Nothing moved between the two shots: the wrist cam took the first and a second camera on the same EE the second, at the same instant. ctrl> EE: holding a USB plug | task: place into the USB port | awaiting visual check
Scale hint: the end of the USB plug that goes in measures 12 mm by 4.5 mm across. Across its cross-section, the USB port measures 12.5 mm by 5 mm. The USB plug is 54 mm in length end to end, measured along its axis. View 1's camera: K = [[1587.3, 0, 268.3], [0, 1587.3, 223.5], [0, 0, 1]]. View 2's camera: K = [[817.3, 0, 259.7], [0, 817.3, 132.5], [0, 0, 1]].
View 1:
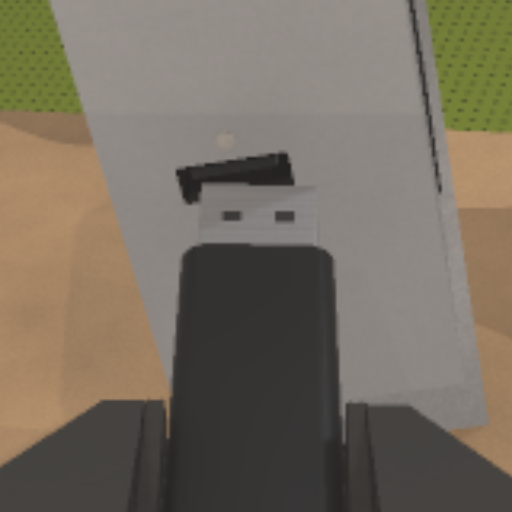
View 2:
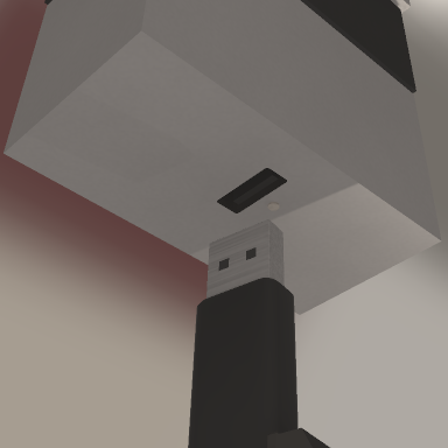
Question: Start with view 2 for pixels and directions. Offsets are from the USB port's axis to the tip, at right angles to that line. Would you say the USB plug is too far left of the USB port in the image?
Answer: Yes
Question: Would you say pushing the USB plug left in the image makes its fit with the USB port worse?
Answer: Yes
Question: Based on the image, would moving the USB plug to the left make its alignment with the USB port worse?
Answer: Yes
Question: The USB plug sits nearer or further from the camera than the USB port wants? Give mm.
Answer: Further, 3.3 mm.
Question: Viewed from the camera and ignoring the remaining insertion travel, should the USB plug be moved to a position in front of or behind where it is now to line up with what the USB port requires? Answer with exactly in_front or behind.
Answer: in_front
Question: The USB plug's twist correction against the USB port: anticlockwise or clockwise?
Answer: The twist correction is anticlockwise.
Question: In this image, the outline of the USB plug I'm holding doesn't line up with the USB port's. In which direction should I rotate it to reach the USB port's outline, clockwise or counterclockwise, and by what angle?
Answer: Counterclockwise, 12°.
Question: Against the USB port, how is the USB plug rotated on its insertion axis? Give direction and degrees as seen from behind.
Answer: Clockwise 12°
